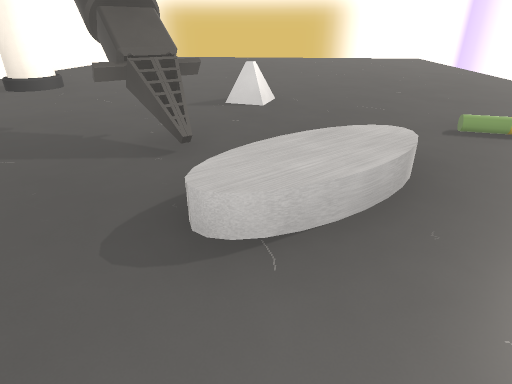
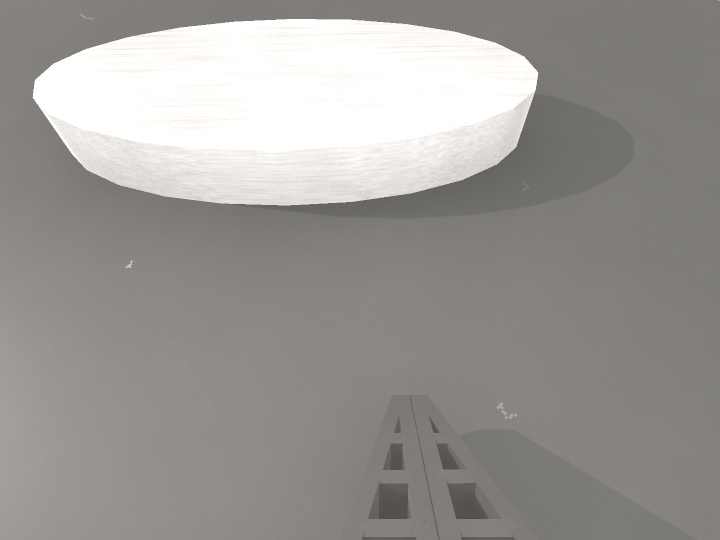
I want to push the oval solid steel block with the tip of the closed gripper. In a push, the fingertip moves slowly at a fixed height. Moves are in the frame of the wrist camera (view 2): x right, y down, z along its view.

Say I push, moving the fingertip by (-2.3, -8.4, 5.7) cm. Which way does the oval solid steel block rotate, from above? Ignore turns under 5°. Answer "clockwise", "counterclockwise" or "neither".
counterclockwise

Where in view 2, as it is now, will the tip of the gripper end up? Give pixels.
(329, 127)

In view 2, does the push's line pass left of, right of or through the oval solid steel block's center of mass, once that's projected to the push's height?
Right of it
